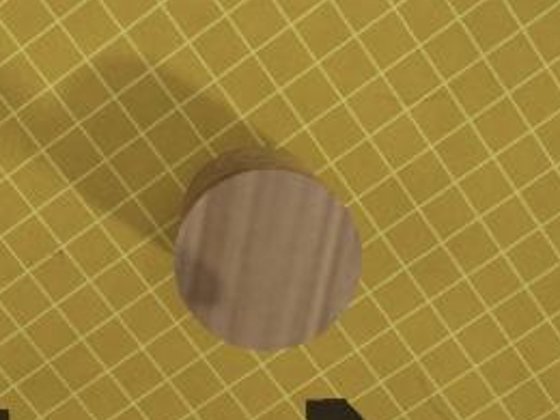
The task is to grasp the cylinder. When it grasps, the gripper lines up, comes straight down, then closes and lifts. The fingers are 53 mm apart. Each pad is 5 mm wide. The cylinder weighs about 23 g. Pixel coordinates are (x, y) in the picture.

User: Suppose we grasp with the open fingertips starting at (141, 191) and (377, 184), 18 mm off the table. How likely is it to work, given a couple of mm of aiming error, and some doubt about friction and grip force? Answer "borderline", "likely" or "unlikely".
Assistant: borderline
